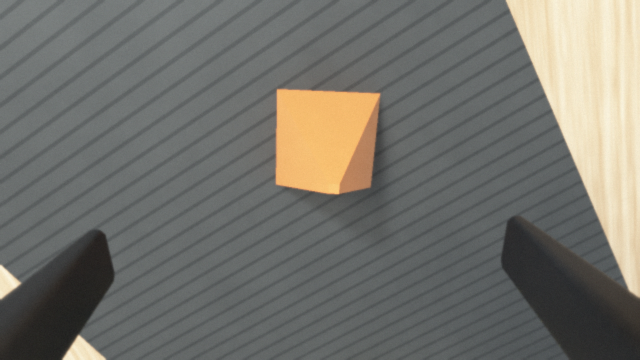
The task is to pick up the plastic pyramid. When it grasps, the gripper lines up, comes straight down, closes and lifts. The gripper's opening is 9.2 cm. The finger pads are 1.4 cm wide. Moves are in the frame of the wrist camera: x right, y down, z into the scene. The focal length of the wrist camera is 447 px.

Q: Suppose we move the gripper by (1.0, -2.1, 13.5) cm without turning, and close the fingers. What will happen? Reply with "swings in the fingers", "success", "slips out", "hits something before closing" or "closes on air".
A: success
